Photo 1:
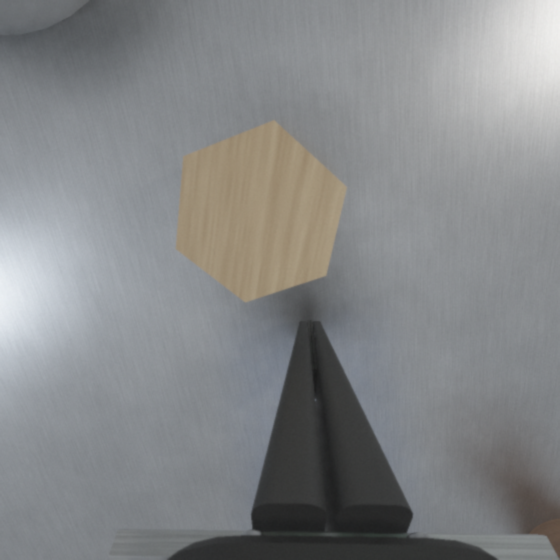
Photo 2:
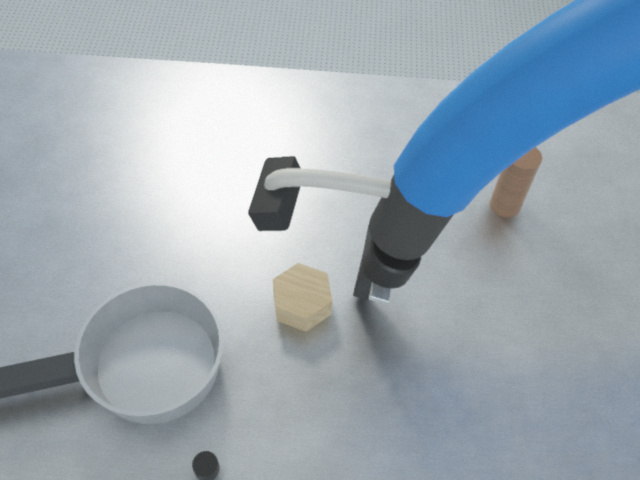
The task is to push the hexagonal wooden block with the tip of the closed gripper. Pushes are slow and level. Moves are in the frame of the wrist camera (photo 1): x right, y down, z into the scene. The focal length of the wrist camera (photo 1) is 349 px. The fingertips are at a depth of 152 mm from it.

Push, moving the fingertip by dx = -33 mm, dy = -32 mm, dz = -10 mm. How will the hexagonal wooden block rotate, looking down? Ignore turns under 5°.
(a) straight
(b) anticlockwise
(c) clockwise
c

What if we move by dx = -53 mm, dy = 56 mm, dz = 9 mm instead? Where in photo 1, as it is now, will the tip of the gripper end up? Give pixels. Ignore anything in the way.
(193, 449)
